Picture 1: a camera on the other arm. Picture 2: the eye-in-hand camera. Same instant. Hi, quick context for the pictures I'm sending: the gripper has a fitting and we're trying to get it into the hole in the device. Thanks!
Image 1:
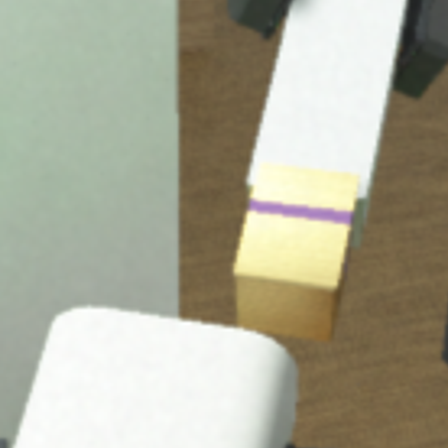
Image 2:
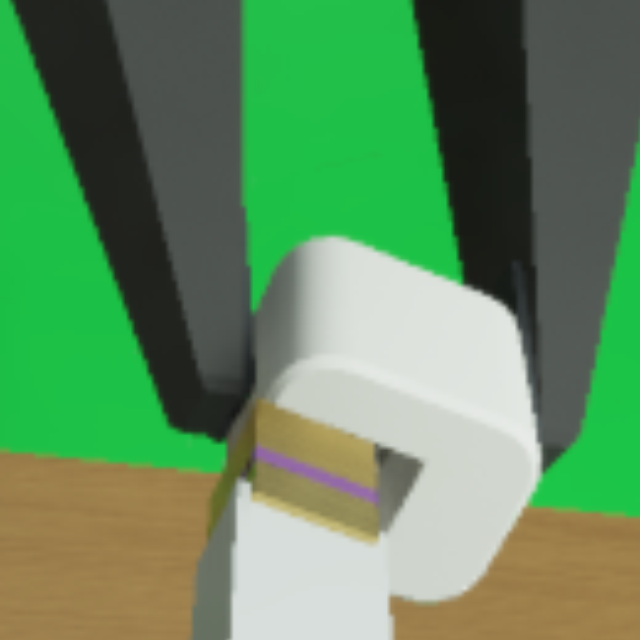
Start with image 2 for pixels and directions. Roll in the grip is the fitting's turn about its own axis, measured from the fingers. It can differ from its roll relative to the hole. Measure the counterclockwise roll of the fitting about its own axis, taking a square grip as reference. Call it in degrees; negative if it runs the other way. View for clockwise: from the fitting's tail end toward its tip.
-23

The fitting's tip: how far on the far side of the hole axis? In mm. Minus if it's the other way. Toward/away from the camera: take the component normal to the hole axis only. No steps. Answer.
-9

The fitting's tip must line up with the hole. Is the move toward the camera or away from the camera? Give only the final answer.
Away

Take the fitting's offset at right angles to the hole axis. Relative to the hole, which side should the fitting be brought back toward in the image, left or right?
Right

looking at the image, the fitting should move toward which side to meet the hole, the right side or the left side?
the right side

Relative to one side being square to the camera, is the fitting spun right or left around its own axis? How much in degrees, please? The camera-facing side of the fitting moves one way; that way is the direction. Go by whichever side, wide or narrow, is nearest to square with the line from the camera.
Right, 23 degrees
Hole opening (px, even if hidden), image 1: (204, 377)
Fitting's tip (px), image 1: (284, 310)
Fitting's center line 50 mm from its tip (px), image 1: (346, 28)
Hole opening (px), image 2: (347, 488)
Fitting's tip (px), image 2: (291, 467)
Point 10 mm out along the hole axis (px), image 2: (348, 538)
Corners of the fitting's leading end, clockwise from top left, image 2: (259, 398), (369, 441), (320, 533), (214, 493)
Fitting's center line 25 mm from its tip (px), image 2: (289, 605)
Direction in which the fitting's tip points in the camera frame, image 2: [0.00, -0.67, 0.74]
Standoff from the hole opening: 9 mm
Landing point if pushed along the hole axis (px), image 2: (291, 423)
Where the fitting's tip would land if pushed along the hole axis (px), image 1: (271, 368)
